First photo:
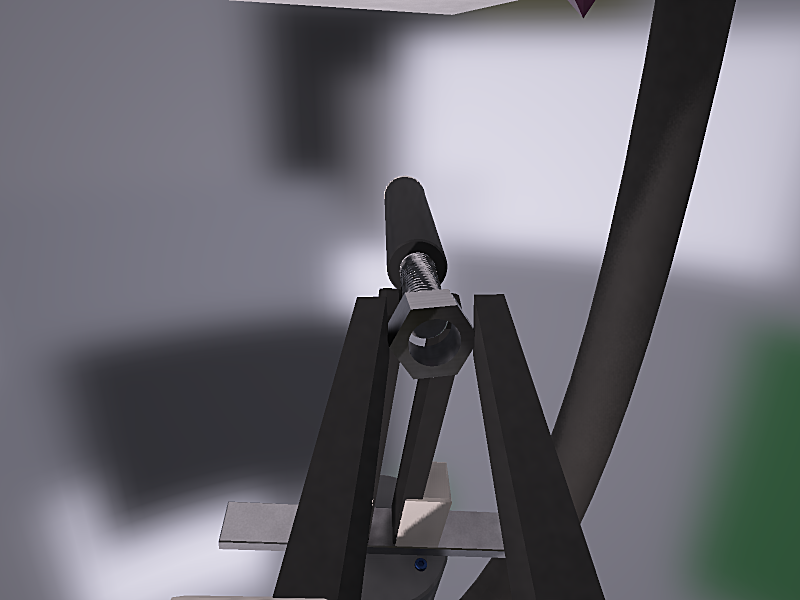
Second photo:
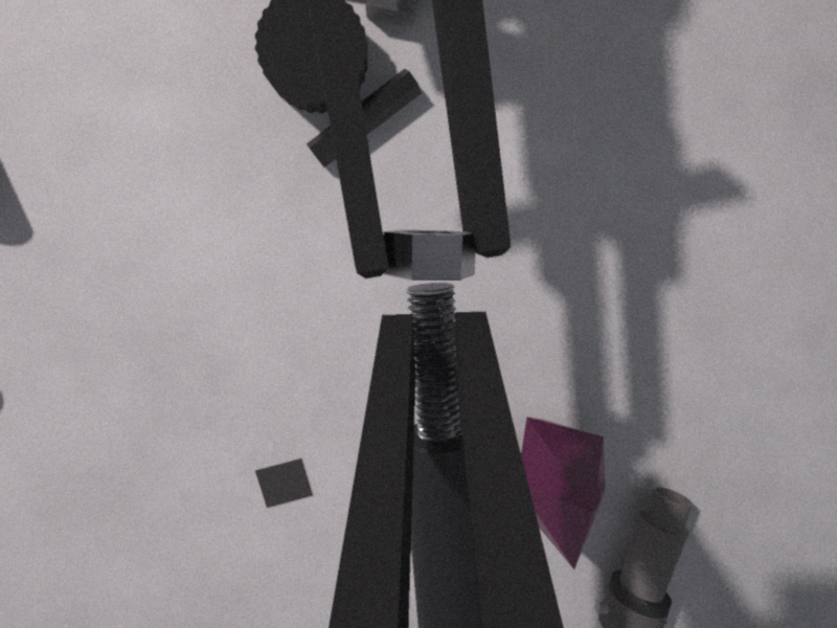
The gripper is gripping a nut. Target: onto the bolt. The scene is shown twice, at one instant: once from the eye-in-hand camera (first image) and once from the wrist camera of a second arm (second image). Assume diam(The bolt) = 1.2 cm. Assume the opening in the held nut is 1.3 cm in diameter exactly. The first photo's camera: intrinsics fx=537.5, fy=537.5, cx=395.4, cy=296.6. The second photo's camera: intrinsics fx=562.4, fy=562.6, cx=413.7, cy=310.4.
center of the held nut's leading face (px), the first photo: (427,324)
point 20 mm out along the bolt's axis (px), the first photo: (433,358)
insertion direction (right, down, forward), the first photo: [-0.03, -0.41, 0.91]
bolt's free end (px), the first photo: (426,320)
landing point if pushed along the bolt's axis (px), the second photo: (430,286)
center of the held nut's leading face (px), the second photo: (429,275)
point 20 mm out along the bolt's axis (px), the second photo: (424,201)
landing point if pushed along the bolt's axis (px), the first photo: (426,319)
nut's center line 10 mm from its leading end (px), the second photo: (430,233)
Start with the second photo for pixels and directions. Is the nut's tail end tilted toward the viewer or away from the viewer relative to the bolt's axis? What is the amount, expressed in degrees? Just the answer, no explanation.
away, 1°
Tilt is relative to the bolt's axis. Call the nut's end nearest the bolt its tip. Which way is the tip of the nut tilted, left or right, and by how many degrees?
Left, 6 degrees
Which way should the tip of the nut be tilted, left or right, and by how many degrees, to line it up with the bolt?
Right, 6 degrees
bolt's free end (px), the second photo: (430,286)
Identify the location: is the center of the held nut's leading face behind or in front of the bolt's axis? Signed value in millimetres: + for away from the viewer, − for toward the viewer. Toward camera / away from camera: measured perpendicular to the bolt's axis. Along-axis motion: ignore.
0
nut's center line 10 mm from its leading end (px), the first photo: (434,342)
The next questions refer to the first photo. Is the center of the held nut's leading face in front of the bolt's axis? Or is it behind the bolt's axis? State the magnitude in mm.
0 mm
